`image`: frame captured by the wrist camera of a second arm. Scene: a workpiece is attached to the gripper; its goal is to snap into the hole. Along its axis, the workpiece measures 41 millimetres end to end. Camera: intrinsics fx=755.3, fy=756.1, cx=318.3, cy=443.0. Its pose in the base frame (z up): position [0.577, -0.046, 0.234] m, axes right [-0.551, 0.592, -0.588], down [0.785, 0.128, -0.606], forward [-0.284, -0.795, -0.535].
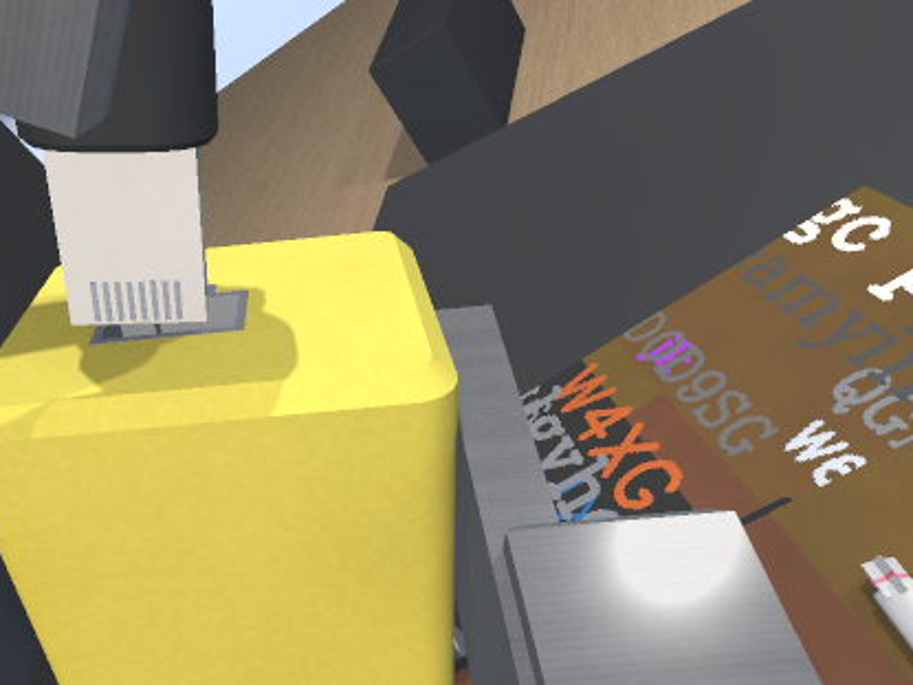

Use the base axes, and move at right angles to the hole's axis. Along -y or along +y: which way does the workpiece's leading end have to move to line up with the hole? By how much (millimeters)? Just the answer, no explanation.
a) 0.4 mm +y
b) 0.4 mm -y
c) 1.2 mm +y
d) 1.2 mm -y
c

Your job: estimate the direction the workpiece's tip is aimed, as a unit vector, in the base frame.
[0.53, -0.32, -0.79]

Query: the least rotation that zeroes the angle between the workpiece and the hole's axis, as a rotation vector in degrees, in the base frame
[2, 6, -1]

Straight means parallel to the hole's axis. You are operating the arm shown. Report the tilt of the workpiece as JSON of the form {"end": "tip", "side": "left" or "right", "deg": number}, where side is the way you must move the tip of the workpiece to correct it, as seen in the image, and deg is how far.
{"end": "tip", "side": "right", "deg": 7}

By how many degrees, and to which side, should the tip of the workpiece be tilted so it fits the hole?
7° to the right

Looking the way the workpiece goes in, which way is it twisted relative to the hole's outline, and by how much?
Counterclockwise, 5°

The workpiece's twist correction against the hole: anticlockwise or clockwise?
The twist correction is clockwise.

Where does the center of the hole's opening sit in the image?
[172, 316]

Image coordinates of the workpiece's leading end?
[143, 311]

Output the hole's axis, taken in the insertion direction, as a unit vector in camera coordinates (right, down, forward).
[0.09, 0.82, 0.57]

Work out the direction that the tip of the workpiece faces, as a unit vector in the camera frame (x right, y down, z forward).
[-0.02, 0.85, 0.52]

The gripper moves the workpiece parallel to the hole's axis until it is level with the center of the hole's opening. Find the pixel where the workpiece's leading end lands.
[145, 320]

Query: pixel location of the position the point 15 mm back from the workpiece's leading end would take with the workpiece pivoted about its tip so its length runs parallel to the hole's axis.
[101, 138]

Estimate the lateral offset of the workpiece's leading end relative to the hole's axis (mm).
2.5 mm
